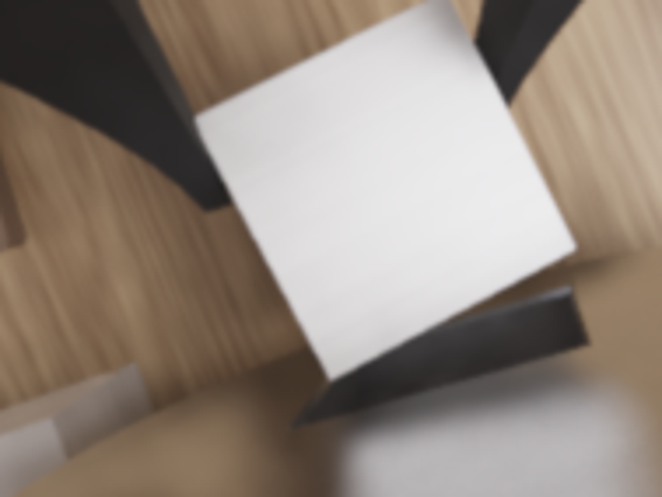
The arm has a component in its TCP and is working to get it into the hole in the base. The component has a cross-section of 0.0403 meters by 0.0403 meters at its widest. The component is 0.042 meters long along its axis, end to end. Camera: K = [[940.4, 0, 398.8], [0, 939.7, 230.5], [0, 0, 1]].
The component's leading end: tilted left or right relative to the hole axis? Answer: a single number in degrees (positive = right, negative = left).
9
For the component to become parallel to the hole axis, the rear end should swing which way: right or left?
Right
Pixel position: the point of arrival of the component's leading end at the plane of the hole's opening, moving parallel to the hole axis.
(447, 344)
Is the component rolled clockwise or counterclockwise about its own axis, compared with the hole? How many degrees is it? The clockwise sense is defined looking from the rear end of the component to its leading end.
Counterclockwise, 15 deg
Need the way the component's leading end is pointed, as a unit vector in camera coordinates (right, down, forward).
[0.46, 0.89, 0.08]
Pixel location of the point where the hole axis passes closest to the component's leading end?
(431, 302)
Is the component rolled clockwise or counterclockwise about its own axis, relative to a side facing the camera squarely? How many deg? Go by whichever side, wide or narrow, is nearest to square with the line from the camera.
Counterclockwise, 5 deg
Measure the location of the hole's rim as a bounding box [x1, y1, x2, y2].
[294, 288, 584, 426]
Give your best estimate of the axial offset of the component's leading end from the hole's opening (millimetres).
8.1 mm
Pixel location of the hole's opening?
(446, 349)
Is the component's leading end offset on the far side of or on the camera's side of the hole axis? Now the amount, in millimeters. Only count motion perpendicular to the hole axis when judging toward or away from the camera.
Hard to tell from this view: somewhere between 5.0 mm to the camera's side and 7.0 mm to the far side. A closer look or another angle would help.
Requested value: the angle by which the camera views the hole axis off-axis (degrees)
78 deg
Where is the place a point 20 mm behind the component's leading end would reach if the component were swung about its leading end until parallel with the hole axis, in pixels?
(395, 183)
